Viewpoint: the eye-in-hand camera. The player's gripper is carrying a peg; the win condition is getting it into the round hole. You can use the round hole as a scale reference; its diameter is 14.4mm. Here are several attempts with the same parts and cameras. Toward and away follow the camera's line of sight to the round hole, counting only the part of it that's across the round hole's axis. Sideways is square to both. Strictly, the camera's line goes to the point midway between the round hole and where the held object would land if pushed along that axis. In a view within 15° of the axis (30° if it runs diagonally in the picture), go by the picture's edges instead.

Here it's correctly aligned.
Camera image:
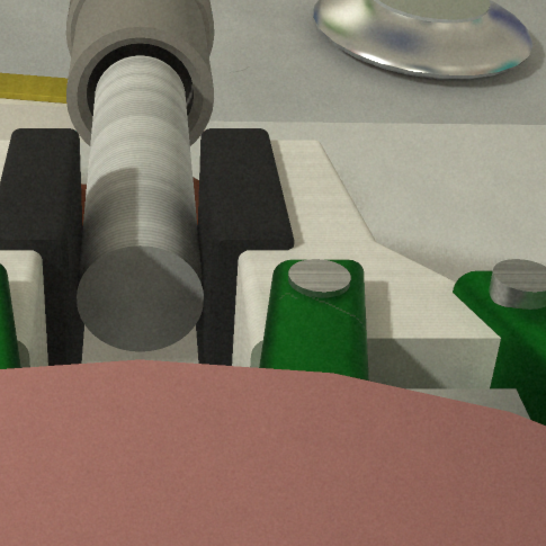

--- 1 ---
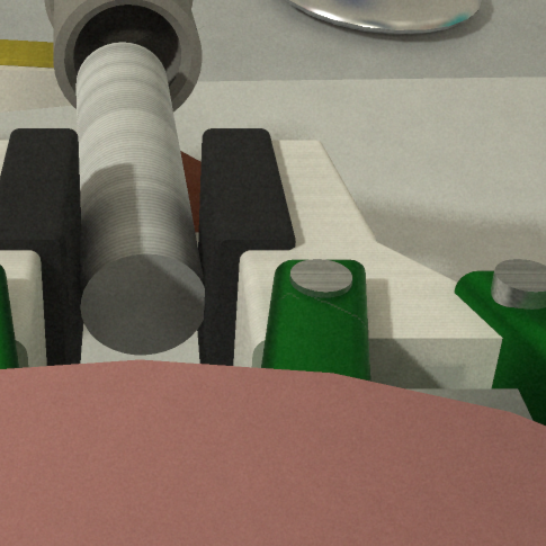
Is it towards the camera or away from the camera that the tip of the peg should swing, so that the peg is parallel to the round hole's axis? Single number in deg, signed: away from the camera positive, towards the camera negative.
1
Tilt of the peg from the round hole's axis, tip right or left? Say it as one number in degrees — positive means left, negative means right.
0
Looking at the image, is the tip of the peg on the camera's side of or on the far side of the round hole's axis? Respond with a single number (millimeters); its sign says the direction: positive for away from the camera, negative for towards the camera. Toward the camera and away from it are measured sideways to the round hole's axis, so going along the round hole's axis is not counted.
2.5
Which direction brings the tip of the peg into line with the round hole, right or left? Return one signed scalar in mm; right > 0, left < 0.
1.2
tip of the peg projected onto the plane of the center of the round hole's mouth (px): (121, 79)

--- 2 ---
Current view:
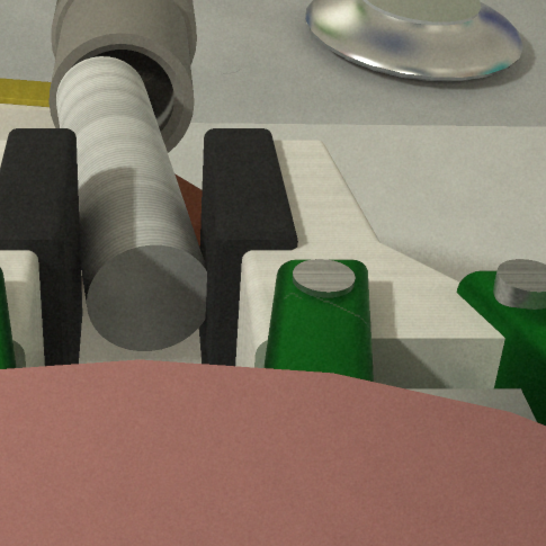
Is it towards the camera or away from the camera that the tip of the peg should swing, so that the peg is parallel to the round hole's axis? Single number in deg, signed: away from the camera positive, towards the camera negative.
-1
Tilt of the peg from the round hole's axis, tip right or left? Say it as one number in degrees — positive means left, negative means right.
7
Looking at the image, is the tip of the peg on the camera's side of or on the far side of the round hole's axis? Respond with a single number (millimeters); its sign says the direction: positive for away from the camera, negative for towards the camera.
-1.4
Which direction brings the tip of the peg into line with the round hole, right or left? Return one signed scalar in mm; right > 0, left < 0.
2.7
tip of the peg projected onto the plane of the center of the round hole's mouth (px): (102, 92)

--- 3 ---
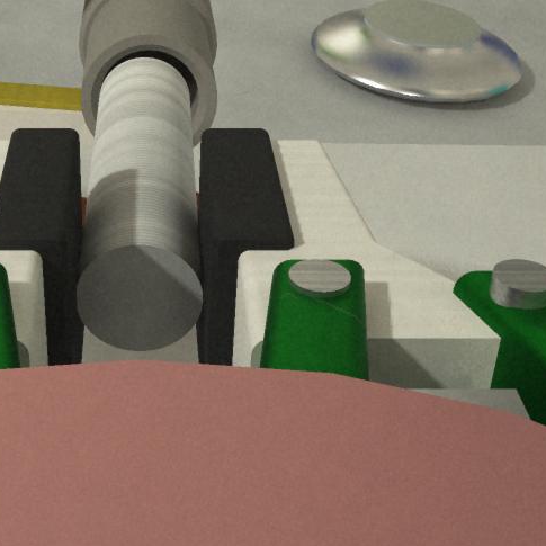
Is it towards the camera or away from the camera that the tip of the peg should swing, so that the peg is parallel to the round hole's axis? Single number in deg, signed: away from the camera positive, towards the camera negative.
1
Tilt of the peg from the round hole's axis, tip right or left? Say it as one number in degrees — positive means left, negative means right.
-1
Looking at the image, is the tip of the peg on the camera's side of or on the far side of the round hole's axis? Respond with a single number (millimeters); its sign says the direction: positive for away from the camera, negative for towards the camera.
-4.3
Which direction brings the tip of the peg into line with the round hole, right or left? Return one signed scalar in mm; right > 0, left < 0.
0.6
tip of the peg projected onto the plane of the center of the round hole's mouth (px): (144, 72)

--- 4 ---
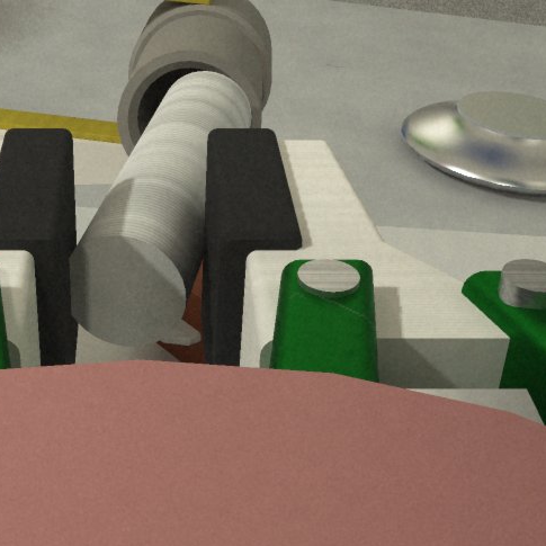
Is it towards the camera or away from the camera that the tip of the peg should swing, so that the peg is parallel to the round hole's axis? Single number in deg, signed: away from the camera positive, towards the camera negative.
6
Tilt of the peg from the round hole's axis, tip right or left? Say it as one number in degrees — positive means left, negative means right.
-5
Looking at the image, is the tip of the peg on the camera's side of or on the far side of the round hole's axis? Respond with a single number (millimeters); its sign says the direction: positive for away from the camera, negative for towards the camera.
-2.3
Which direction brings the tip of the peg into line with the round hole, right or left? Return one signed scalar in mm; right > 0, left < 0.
-2.1
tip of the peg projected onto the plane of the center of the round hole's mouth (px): (207, 109)

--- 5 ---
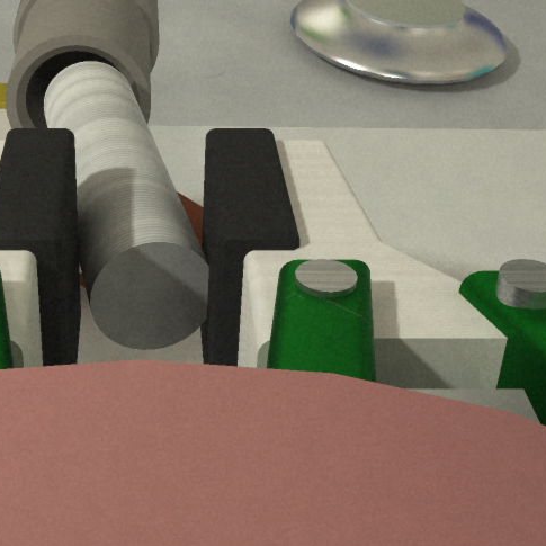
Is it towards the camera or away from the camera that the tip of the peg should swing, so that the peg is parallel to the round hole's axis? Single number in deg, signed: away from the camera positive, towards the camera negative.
-2
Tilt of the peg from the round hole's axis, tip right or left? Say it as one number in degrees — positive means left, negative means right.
9
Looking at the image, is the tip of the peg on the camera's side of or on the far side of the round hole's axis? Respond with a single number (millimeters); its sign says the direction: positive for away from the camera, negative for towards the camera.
-1.2
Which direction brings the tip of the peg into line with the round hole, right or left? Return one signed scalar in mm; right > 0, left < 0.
-1.4
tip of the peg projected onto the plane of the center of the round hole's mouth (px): (89, 98)

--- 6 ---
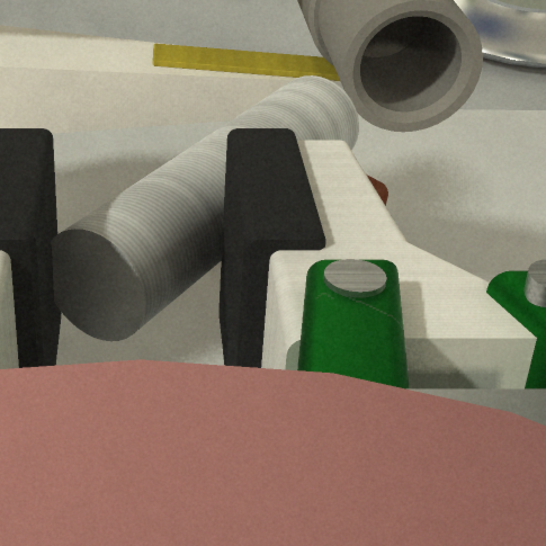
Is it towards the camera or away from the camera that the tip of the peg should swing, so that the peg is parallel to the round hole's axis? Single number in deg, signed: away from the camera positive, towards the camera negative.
-19
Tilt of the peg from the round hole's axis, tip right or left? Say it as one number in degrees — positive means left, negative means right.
-29
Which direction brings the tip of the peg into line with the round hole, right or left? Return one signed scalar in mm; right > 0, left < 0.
14.3
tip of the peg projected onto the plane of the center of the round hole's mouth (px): (298, 71)

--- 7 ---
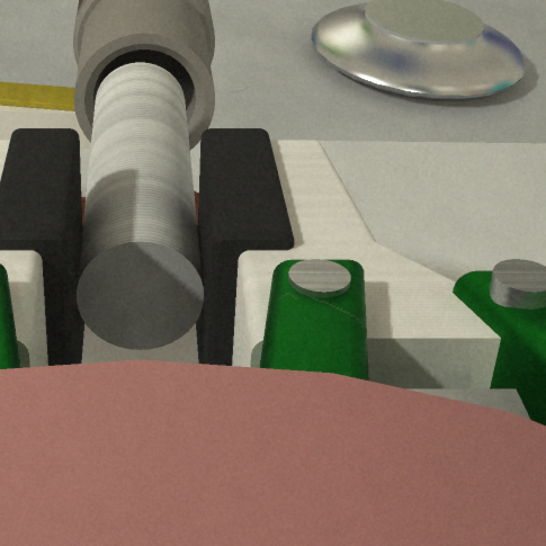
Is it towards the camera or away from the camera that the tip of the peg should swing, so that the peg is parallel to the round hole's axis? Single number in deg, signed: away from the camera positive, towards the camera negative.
0
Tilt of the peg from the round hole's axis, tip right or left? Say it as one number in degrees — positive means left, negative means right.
0
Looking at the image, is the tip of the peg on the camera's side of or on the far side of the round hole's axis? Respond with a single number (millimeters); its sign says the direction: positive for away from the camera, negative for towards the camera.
-1.9
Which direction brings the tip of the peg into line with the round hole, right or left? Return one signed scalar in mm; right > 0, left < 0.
0.6
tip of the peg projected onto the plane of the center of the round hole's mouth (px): (140, 89)
